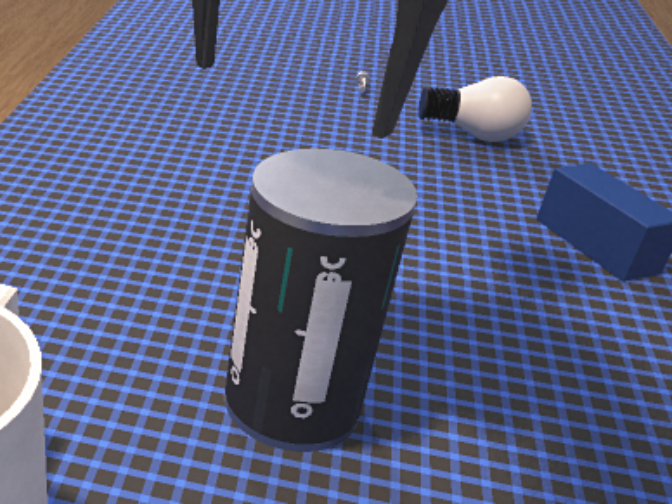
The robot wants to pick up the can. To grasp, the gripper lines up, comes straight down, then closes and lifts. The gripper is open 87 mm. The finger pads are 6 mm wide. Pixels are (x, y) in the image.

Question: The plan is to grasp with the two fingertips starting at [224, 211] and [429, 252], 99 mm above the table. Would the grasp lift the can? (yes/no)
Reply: yes
